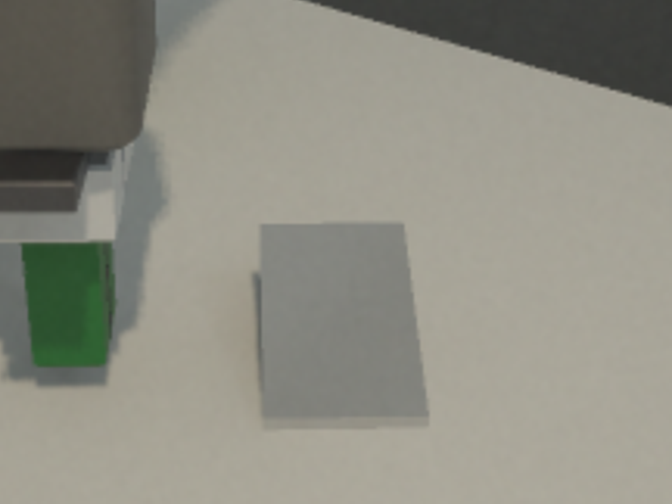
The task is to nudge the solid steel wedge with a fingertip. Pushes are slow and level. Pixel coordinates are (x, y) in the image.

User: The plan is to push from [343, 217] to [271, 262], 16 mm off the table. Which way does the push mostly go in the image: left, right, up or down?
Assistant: left

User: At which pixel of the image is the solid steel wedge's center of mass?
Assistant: [335, 315]

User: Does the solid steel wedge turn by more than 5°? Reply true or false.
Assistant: true
